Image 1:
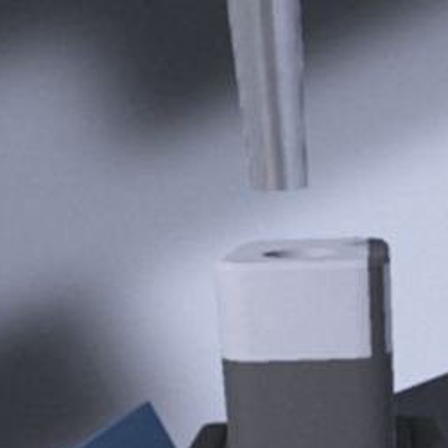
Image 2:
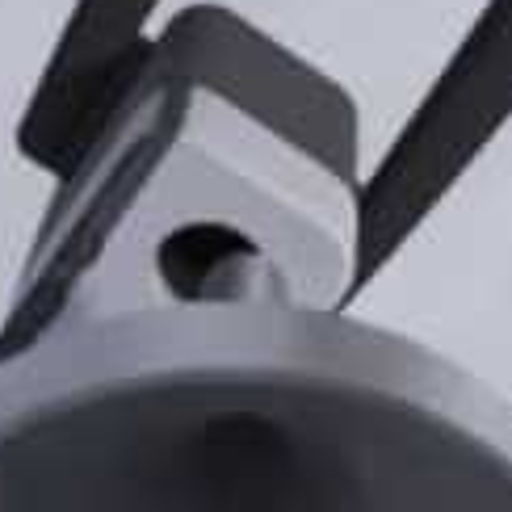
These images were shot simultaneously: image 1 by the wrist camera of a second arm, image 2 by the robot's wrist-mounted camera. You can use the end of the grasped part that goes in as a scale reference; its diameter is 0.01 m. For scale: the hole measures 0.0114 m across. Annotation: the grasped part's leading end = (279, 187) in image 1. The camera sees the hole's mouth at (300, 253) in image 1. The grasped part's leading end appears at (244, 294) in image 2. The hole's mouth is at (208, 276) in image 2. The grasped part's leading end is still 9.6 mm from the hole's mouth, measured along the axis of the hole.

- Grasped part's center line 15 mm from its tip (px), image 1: (269, 72)
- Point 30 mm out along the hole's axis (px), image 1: (287, 32)
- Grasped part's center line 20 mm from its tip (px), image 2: (243, 380)
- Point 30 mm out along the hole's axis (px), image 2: (182, 416)
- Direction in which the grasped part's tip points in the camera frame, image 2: [-0.09, -0.46, 0.89]
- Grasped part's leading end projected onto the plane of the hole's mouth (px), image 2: (250, 254)
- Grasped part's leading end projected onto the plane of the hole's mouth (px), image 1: (284, 256)
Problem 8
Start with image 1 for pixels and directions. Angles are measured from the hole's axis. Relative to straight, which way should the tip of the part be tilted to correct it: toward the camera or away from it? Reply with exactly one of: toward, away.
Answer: toward
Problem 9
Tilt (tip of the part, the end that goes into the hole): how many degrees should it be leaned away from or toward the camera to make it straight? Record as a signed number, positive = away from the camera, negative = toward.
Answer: -4°
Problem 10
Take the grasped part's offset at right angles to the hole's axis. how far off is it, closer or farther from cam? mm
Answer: closer, 4 mm
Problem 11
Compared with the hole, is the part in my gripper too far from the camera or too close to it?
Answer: It's too close to the camera.
